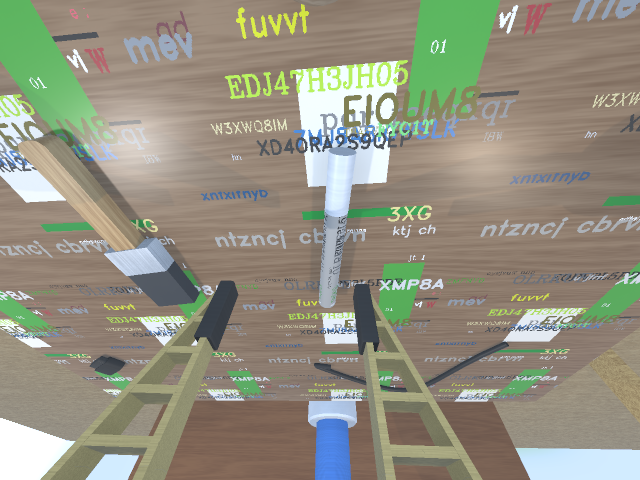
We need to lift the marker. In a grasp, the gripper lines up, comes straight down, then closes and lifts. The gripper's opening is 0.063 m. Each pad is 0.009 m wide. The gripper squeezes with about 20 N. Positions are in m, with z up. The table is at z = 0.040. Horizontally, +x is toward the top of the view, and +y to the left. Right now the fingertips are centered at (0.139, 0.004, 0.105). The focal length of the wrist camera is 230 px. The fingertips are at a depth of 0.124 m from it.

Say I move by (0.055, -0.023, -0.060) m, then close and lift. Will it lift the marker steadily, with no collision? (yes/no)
yes

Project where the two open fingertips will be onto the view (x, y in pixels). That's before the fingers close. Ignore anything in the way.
(285, 148) and (391, 150)

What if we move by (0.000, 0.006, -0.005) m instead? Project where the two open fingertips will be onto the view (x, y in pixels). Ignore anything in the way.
(227, 281) and (341, 284)

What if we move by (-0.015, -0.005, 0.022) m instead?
(239, 342) and (364, 346)

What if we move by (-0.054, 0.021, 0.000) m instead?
(224, 339) and (316, 342)

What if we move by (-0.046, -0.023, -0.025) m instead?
(291, 303) and (376, 305)
